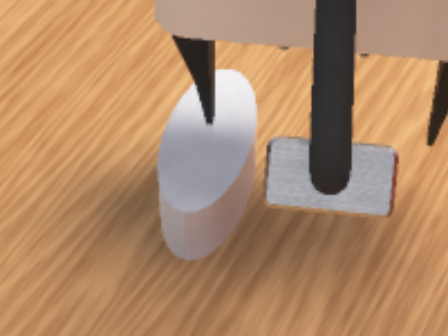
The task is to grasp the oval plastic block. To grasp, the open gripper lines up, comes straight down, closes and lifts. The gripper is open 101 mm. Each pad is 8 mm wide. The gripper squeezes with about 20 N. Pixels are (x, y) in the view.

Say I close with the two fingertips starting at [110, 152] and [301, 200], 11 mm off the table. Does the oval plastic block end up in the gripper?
Yes.
